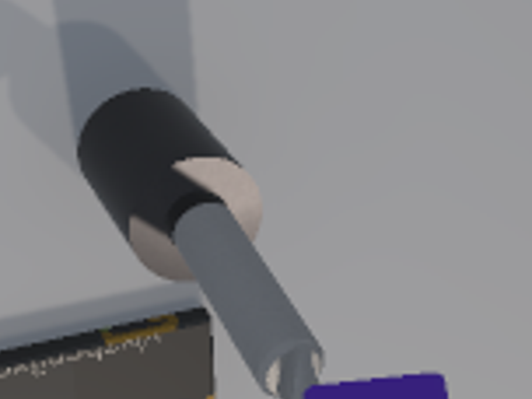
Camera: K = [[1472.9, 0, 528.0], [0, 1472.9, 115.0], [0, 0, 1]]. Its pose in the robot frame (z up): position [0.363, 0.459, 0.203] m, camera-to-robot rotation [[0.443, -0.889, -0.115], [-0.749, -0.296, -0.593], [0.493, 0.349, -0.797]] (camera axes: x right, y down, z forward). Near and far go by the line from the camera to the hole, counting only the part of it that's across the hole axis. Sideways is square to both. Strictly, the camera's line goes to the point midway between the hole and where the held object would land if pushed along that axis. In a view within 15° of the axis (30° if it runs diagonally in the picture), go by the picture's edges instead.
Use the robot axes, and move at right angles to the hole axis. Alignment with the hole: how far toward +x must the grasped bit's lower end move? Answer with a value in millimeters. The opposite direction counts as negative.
0.0
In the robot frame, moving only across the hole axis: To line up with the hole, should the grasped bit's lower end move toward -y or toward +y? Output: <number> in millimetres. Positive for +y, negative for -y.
+0.1
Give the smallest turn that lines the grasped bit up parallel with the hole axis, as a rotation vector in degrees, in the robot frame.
[-5, 7, 0]
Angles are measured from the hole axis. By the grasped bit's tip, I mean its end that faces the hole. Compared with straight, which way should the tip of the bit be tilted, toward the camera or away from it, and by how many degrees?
Away from the camera, 8°
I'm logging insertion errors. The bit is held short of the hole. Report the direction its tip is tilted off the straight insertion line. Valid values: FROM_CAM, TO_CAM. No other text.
TO_CAM
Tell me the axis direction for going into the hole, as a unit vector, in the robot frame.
[0.00, 0.00, -1.00]
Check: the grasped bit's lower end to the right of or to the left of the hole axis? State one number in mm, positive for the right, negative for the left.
0.0
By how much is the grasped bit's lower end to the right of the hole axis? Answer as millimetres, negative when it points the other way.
0.0
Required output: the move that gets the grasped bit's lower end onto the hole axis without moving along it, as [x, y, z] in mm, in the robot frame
[0.0, 0.1, 0.0]
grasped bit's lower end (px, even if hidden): [202, 226]
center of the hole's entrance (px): [197, 220]
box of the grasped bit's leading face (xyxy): [177, 205, 226, 248]
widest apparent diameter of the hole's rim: 67 px
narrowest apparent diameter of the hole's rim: 56 px
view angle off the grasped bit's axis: 39 degrees
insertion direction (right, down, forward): [-0.49, -0.35, 0.80]
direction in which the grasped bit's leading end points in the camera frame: [-0.49, -0.48, 0.73]
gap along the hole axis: 2.1 mm
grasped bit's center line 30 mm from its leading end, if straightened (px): [283, 330]
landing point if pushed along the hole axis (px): [197, 220]
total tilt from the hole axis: 8 degrees
